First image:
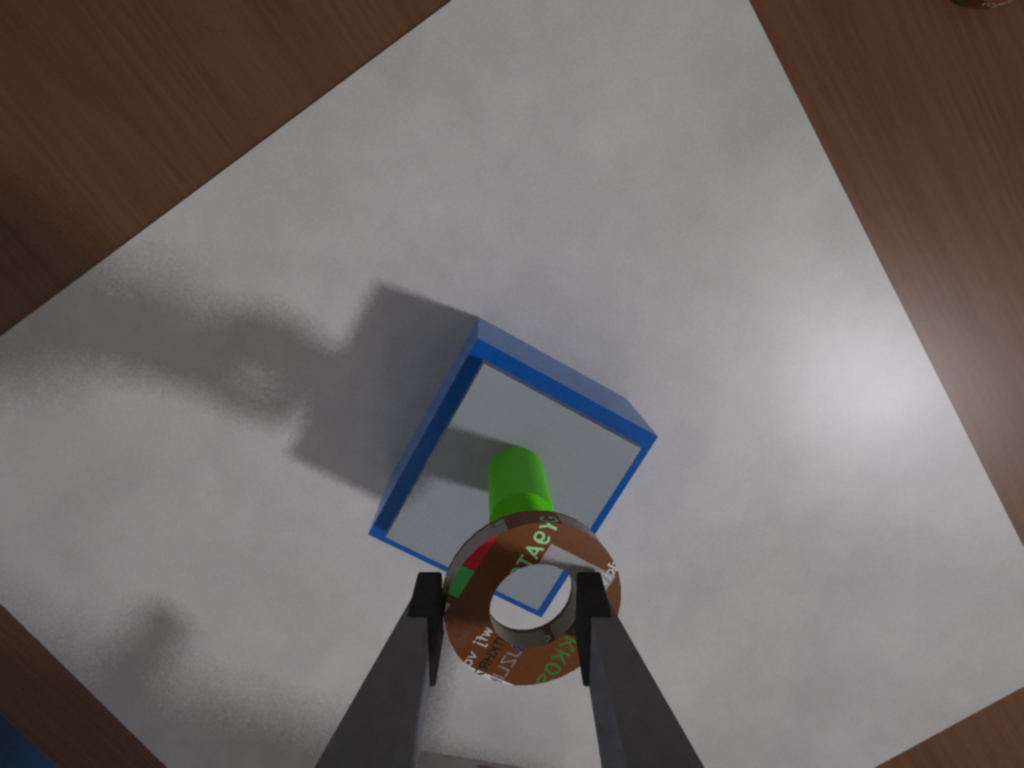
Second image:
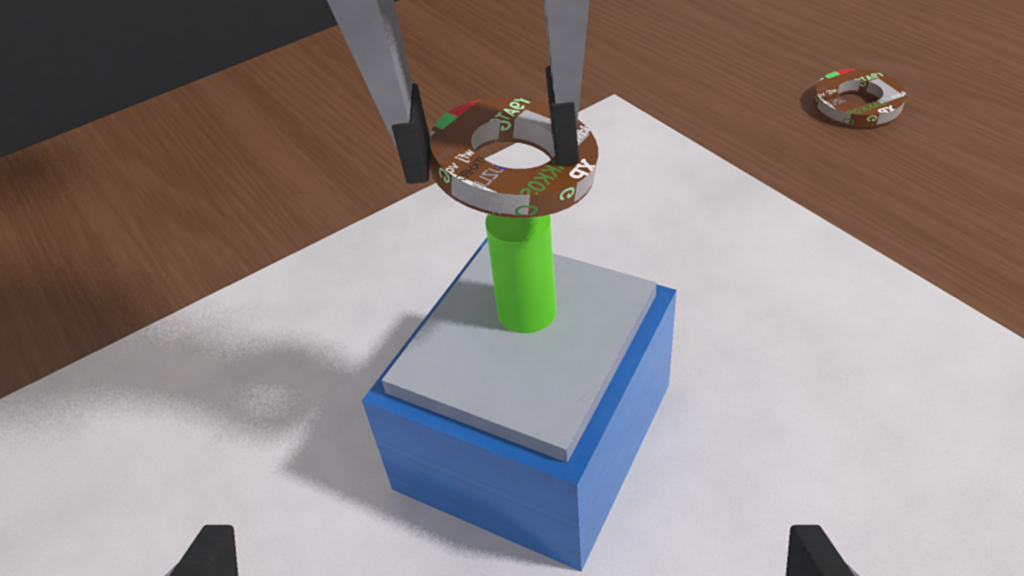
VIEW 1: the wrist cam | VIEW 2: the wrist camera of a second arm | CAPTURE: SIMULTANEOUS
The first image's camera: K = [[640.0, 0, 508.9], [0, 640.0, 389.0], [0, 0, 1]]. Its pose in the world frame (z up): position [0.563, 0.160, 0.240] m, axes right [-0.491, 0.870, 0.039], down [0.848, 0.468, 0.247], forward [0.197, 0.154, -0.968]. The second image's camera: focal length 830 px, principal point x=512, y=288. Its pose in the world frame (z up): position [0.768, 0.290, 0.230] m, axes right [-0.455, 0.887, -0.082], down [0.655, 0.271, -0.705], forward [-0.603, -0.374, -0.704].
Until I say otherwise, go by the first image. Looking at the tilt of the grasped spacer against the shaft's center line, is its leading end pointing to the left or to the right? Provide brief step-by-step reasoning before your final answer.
Leading end at x=528, y=590
10 mm back along its center line: x=539, y=615
If it were straight, that would be at x=531, y=615
The difference has a component of 7.6 px to the right
At about 4.67 px/mm, that's 7.6 / 4.67 = 1.6 mm
Its back end leans asin(1.6 / 10) = 9° that way, so its leading end points to the left
Final answer: left
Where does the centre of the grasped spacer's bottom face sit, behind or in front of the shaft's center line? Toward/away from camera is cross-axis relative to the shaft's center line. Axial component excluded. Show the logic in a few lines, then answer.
The first image: leading end at x=528, y=590, shaft at x=522, y=523
The second image: leading end at x=512, y=166, shaft at x=517, y=220
Let g be the gap along the axis, d the offset away from the first image's camera, and s the offset to the right in the first image
s ≈ -0.6 mm
In the first image it looks 15.0 mm out along the axis: 0.44 g + 0.9 d = 15.0
In the second image it looks 13.0 mm out along the axis: 0.76 g - 0.64 d + 0.06 s = 13.0
Solving: g = 22.1 mm, d = 5.9 mm
Final answer: behind
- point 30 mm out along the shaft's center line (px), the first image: x=530, y=586
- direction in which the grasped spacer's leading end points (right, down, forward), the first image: [-0.20, -0.23, 0.95]
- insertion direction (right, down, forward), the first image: [-0.04, -0.25, 0.97]
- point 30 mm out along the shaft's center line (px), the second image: x=508, y=124
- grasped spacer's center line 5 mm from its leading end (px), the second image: x=514, y=148
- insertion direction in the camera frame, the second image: [0.08, 0.71, 0.70]
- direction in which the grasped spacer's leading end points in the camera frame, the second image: [-0.08, 0.72, 0.69]
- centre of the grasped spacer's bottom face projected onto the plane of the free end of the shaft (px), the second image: x=519, y=234
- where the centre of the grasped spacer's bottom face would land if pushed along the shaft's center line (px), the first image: x=522, y=544
